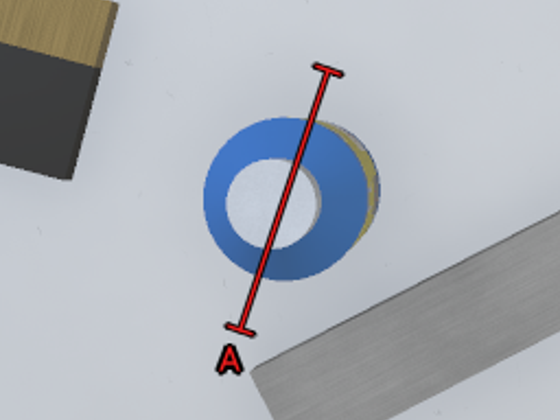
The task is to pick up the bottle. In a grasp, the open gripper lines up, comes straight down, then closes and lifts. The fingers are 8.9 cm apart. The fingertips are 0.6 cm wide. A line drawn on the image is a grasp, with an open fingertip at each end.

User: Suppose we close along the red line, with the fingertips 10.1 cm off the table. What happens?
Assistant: It's held firmly, and lifts cleanly.
